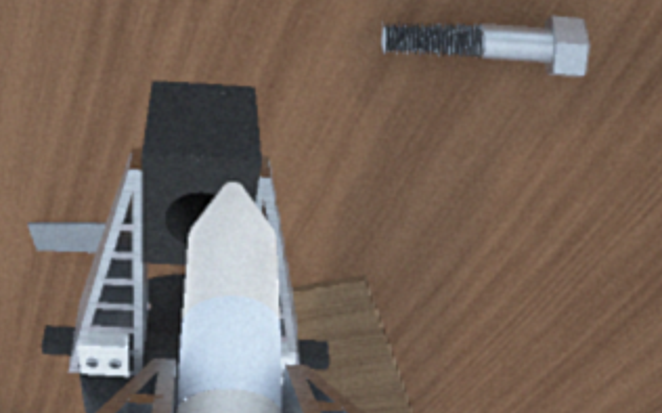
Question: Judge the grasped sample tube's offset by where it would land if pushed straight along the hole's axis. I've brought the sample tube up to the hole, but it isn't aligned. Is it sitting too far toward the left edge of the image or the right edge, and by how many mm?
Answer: The right edge, 8.2 mm
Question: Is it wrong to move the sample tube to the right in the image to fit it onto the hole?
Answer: Yes
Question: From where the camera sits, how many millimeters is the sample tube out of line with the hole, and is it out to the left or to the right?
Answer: 8.2 mm, to the right
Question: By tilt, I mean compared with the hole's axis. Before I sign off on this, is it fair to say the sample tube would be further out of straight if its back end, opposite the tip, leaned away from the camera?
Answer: Yes
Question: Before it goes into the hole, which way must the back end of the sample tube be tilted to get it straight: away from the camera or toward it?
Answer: The back end must be tilted 3° toward the camera.
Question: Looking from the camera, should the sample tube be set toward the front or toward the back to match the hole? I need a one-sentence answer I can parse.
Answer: It should be set toward the back.
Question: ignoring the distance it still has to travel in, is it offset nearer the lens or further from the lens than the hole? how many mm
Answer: nearer the lens, 23.2 mm
